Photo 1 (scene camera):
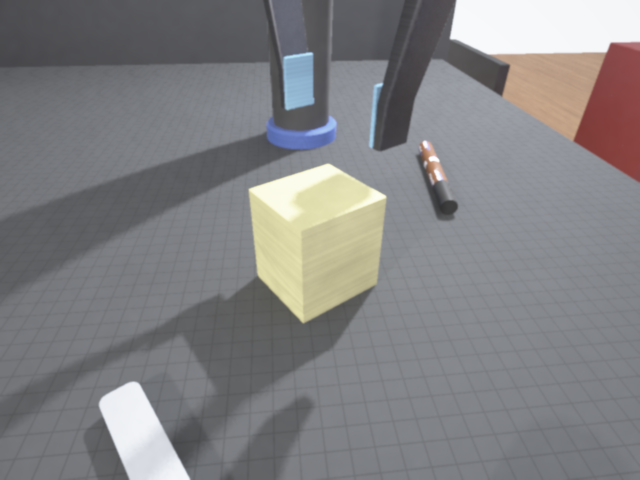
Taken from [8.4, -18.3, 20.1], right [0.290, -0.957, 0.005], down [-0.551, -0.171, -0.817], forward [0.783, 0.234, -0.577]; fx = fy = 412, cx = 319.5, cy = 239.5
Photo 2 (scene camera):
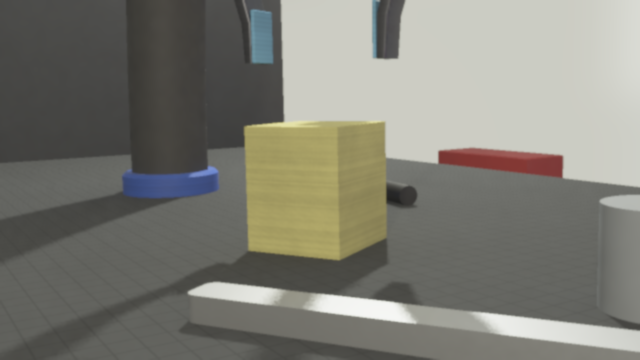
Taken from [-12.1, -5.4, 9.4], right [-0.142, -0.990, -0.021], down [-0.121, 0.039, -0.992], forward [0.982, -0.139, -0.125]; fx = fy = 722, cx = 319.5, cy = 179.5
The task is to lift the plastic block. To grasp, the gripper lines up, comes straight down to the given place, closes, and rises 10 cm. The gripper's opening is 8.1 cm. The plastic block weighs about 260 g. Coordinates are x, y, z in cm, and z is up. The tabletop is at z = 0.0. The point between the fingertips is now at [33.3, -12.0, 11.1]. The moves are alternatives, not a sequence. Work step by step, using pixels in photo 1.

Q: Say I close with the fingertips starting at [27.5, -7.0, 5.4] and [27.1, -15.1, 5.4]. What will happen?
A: Open fingertips: [236, 232] and [360, 259]
Their height above the table: 5.4 cm
Way in: clear.
The fingers overlap it by 1.9 cm from their tips.
They meet a corner or a slope.
That's too steep for friction to hold.
Answer: It slips out as the fingers close.

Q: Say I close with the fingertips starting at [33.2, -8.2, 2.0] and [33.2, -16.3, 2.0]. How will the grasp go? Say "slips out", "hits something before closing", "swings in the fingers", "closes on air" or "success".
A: Open fingertips: [287, 231] and [390, 249]
Their height above the table: 2.0 cm
Way in: clear.
The fingers overlap it by 5.3 cm from their tips.
They meet a corner or a slope.
That's too steep for friction to hold.
Answer: slips out

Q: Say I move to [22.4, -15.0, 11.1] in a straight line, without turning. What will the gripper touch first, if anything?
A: Path of the gripper's tip: [337, 123] to [340, 217]
Height above the table: 11.1 cm to 11.1 cm
Nothing is in the way.
Answer: Nothing

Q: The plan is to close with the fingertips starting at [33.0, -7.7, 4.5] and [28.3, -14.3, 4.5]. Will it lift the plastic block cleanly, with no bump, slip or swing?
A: Open fingertips: [278, 204] and [350, 257]
Their height above the table: 4.5 cm
Way in: clear.
The fingers overlap it by 2.8 cm from their tips.
Width at the pads: 5.9 cm
Once gripped, the pads press on it head-on.
Weight: about 260 g
Center of mass: [316, 239], 0.3 cm horizontally from the middle of where it's gripped
The pads can hold that.
Answer: Yes.

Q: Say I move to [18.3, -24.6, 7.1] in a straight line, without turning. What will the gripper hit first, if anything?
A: Path of the gripper's tip: [337, 123] to [583, 424]
Height above the table: 11.1 cm to 7.1 cm
Nothing is in the way.
Answer: Nothing

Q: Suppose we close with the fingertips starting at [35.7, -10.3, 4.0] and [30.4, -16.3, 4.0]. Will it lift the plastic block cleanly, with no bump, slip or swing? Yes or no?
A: Open fingertips: [322, 198] and [387, 251]
Their height above the table: 4.0 cm
Way in: clear.
The fingers overlap it by 3.3 cm from their tips.
Width at the pads: 6.0 cm
Once gripped, the pads press on it head-on.
Weight: about 260 g
Center of mass: [316, 239], 3.0 cm horizontally from the middle of where it's gripped
The pads can hold that.
Answer: Yes
